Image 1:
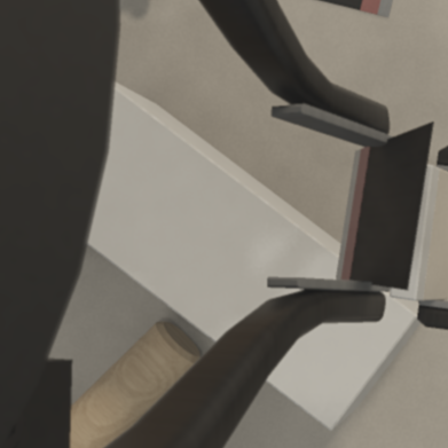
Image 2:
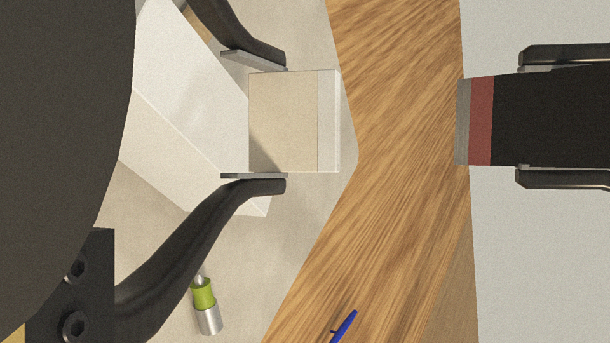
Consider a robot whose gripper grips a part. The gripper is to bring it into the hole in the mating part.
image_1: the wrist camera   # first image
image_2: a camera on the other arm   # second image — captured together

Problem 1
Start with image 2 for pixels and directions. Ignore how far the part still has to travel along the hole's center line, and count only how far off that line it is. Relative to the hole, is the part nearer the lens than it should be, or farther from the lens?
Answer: Farther
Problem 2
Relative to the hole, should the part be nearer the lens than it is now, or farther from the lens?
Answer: Nearer
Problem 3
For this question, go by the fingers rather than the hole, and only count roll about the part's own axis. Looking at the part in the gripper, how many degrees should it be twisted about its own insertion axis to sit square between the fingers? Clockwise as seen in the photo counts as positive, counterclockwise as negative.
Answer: -7°
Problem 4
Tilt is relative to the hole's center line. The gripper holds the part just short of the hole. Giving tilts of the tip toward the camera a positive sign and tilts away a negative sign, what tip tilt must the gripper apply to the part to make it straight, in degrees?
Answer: +35°
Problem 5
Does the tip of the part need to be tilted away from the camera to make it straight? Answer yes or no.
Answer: no
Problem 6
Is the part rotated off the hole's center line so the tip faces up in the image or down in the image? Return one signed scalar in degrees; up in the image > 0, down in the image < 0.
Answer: -1
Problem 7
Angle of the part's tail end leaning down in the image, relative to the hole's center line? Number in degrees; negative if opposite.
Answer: -1
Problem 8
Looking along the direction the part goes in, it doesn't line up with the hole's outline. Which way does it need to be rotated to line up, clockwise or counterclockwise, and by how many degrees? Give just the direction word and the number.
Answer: counterclockwise 2
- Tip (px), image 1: [346, 215]
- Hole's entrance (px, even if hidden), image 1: [410, 231]
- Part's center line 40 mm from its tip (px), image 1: [416, 206]
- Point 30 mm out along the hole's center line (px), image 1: [355, 220]
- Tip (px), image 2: [455, 122]
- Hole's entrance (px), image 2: [338, 121]
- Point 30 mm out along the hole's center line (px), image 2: [456, 118]
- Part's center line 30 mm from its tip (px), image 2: [579, 116]
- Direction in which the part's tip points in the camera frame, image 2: [-0.66, -0.03, 0.75]
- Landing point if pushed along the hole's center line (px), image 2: [339, 124]
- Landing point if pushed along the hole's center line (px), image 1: [402, 226]
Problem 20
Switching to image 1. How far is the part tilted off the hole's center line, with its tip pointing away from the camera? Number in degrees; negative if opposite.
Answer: 34
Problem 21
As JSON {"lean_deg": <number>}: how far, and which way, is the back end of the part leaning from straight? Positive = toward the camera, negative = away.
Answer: {"lean_deg": 34}
